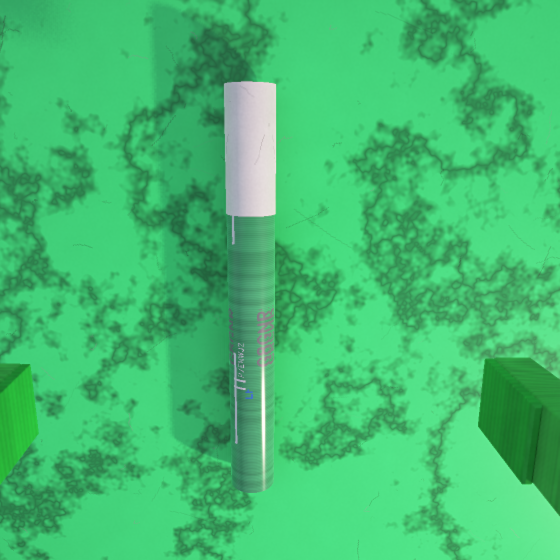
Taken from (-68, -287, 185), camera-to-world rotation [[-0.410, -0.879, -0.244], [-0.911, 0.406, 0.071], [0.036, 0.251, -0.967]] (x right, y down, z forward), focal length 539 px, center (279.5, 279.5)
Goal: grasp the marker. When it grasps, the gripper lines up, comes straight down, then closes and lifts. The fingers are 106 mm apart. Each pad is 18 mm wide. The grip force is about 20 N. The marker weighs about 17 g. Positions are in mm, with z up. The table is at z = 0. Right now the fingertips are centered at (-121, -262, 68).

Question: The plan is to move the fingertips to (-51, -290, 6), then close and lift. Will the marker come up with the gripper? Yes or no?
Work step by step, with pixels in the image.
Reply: Open fingertips: (77, 83) and (416, 86)
Their height above the table: 6 mm
Way in: clear.
The fingers overlap it by 10 mm from their tips.
Width at the pads: 15 mm
Once gripped, the pads press on it head-on.
Weight: about 17 g
Center of mass: (251, 299), 66 mm horizontally from the middle of where it's gripped
The pads can hold that.
Answer: Yes

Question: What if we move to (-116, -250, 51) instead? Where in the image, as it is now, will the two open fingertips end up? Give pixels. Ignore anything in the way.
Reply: (9, 371) and (407, 366)

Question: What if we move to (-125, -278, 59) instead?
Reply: (112, 368) and (528, 363)
